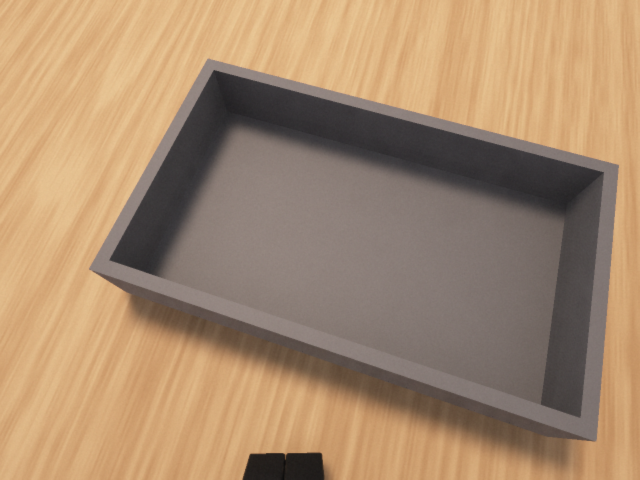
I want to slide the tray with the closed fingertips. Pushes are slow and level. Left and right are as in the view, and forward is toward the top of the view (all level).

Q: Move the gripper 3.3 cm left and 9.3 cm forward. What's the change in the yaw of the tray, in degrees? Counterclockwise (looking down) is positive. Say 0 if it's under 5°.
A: -33
